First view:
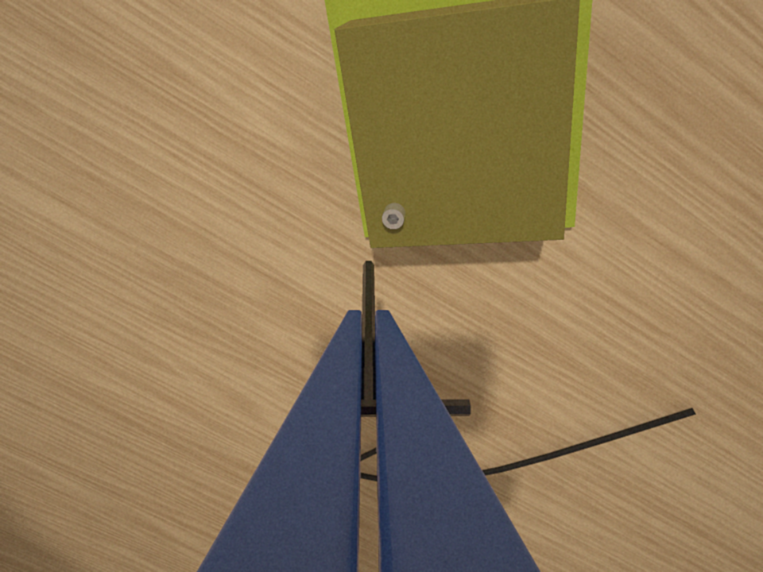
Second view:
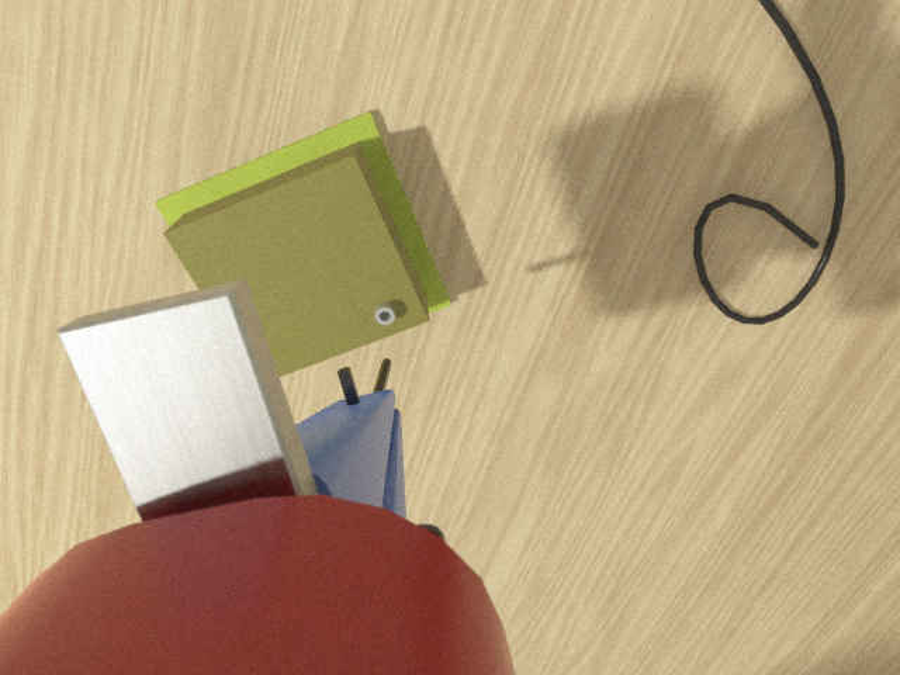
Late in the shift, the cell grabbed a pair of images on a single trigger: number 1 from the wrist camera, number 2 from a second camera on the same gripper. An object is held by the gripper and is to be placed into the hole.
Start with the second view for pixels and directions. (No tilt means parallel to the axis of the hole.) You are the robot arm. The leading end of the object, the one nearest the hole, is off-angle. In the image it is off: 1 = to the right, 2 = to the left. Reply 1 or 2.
1
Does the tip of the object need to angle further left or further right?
Further left
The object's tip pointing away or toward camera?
away
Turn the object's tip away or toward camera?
toward
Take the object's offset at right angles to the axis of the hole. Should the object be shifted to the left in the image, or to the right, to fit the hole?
It should be shifted to the left.
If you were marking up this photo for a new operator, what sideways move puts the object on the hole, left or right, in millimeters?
Left, 1.4 mm
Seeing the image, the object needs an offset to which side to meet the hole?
The left
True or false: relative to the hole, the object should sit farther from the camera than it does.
False
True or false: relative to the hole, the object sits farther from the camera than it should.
True
